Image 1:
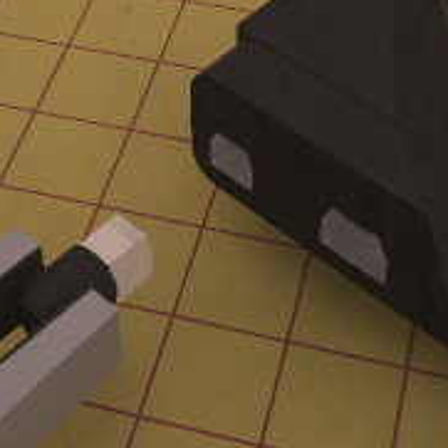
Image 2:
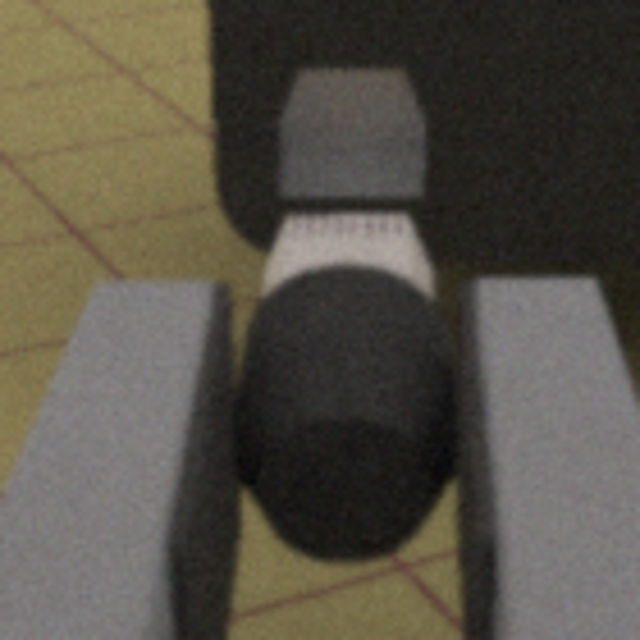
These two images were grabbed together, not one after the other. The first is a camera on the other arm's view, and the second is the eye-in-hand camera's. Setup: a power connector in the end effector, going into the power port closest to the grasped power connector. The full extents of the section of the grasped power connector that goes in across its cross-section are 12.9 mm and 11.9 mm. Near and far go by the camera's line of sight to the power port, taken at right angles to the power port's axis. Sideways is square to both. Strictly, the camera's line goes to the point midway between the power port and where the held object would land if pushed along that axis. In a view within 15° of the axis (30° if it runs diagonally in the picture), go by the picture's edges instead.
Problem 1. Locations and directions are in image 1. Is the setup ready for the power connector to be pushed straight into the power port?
Yes. It's lined up and straight, so slide it straight in.
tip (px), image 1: [132, 240]
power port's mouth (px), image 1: [230, 159]
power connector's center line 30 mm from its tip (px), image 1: [35, 321]
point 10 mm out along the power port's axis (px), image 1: [202, 182]
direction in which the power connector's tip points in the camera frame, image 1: [0.69, -0.47, 0.55]
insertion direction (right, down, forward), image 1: [0.70, -0.46, 0.54]
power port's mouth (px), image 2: [352, 134]
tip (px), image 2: [348, 285]
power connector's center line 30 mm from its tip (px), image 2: [345, 483]
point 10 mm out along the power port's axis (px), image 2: [350, 173]
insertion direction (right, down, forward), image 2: [0.01, -0.45, 0.89]
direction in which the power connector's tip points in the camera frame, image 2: [-0.01, -0.45, 0.89]
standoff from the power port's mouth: 33.7 mm
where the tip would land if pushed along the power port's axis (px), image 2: [354, 135]
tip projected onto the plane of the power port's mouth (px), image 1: [231, 160]
